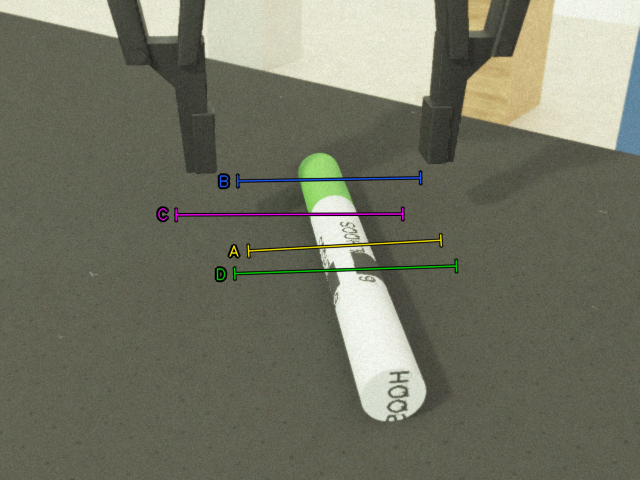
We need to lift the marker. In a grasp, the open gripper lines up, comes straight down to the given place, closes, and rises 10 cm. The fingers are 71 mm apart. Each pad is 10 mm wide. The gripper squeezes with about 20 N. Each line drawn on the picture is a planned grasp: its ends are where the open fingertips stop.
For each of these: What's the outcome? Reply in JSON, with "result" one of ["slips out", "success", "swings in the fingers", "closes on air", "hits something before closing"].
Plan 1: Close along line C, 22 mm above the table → {"result": "closes on air"}
